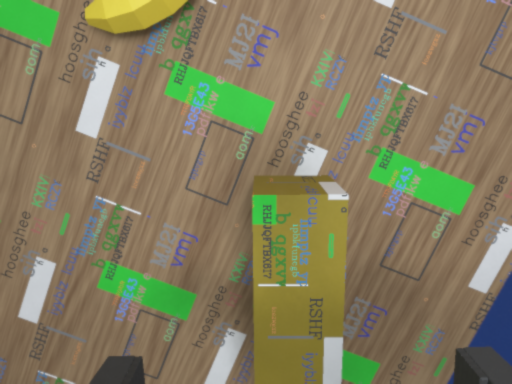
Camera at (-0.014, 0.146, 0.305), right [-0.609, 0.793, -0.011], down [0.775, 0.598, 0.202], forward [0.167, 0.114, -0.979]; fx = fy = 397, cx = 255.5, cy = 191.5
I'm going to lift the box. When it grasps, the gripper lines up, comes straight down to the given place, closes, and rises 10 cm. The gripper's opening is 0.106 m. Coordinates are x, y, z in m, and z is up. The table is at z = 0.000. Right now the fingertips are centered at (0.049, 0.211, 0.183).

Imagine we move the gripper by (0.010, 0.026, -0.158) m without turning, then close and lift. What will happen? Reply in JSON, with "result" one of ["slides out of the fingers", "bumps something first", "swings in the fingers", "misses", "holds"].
{"result": "holds"}
